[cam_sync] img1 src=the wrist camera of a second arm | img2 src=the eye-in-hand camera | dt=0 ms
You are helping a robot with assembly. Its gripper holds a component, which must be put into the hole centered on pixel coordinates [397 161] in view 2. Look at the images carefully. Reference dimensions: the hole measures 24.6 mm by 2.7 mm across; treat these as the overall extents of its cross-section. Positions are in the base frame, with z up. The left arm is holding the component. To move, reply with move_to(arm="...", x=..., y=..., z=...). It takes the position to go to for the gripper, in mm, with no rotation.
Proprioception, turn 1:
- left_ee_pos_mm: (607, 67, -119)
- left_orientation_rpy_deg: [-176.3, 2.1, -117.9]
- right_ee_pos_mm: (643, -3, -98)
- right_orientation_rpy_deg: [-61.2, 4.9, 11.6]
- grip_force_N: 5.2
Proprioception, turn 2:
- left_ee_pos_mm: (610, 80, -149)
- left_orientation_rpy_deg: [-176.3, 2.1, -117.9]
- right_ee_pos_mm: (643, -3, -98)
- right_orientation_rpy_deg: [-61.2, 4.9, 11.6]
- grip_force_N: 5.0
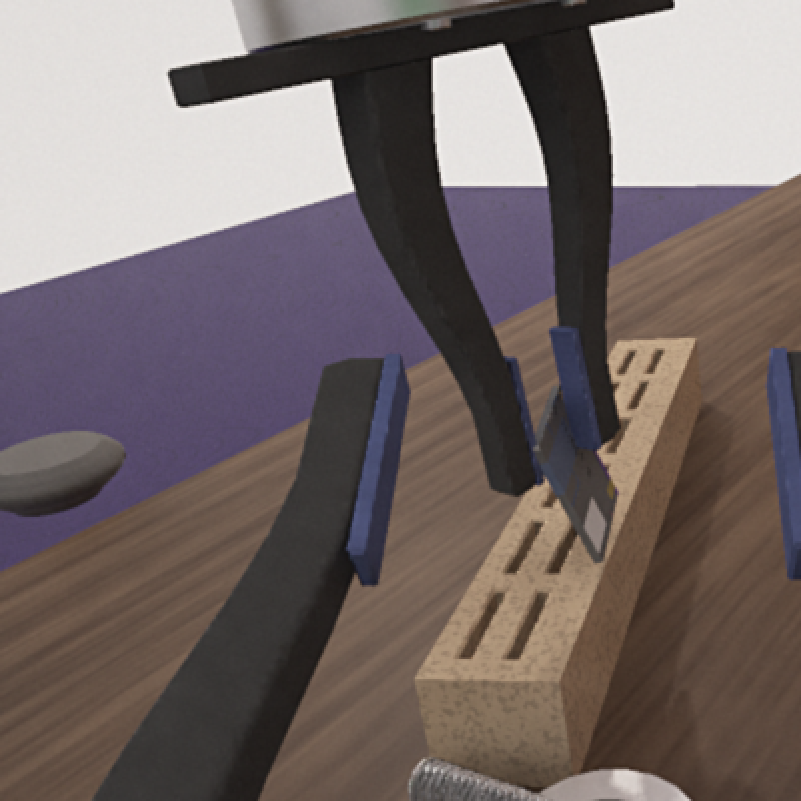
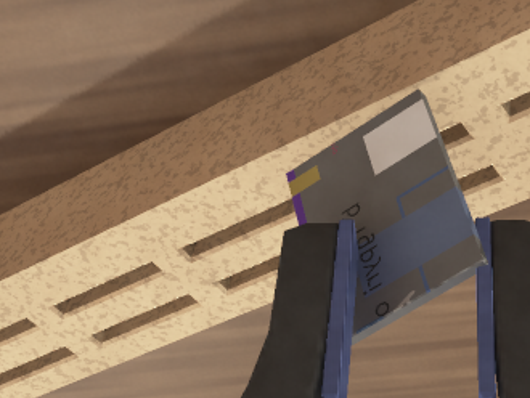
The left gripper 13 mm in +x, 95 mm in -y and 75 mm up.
move_to(arm="left", x=623, y=-15, z=-74)
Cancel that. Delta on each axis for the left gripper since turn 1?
(3, 13, -30)
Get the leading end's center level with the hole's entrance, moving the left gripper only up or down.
move_to(arm="left", x=610, y=80, z=-153)
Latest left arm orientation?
[-176.3, 2.1, -117.9]
